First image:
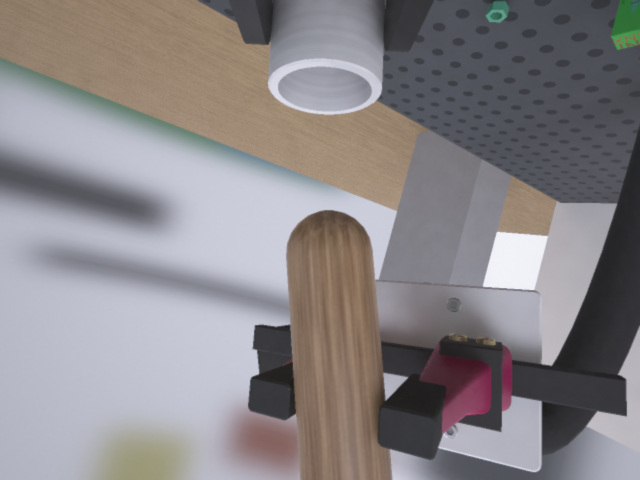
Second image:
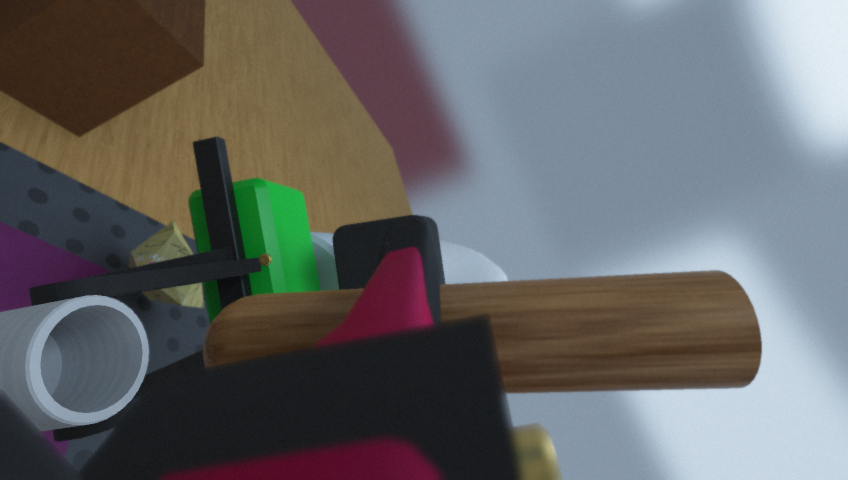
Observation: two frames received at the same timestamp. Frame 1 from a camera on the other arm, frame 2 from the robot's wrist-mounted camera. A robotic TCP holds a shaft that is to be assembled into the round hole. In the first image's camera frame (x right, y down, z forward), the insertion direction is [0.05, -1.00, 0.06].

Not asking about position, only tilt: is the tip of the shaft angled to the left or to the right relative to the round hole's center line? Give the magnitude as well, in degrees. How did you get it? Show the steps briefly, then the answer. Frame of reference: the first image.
Tip at (326, 211)
50 mm back along its center line: (343, 440)
If it were straight, that would be at (315, 437)
The difference has a component of 27.7 px to the right
At about 4.6 px/mm, that's 27.7 / 4.6 = 6.0 mm
Its tail end leans asin(6.0 / 50) = 7° that way, so its tip points to the left
=> Left, 7°
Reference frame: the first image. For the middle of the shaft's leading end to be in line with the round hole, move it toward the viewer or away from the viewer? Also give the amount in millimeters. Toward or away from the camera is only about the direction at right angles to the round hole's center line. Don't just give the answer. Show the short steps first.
The first image: tip at (326, 211), round hole at (324, 91)
The second image: tip at (214, 346), round hole at (97, 356)
Let g be the gap along the axis, d the offset away from the first image's camera, and s the offset to the right in the first image
s ≈ 1.6 mm
In the first image it looks 25.2 mm out along the axis: 0.9 g + 0.43 d = 25.2
In the second image it looks 17.6 mm out along the axis: 0.66 g - 0.74 d + 0.1 s = 17.6
Solving: g = 27.5 mm, d = 1.0 mm
=> Toward, 1.0 mm
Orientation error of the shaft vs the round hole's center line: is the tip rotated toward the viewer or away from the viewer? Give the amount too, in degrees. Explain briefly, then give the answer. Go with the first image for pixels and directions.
If it were straight, the shaft would be seen about 82° from end-on
It's seen about 80° from end-on
Its tail end leans 82 - 80 = 2° toward the viewer, so its tip points away from the viewer
=> Away, 2°
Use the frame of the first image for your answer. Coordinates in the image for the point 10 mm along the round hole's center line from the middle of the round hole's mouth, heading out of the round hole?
(322, 134)
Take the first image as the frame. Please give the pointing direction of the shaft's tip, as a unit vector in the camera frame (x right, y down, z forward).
[-0.07, -0.99, 0.09]
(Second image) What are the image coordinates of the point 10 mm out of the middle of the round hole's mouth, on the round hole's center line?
(139, 349)
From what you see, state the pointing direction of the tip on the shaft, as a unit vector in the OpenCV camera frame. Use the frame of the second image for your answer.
[-0.99, 0.06, 0.11]
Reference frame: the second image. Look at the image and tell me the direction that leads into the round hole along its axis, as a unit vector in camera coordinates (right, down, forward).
[-0.97, 0.18, 0.14]
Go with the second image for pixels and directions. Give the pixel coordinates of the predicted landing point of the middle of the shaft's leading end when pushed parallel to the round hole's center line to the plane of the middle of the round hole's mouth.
(94, 366)
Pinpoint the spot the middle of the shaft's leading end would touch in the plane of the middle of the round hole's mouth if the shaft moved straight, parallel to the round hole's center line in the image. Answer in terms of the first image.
(331, 94)
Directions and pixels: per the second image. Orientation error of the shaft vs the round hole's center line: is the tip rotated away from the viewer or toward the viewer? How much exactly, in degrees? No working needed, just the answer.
Toward, 3°
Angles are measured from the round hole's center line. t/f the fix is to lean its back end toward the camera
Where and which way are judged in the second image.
true
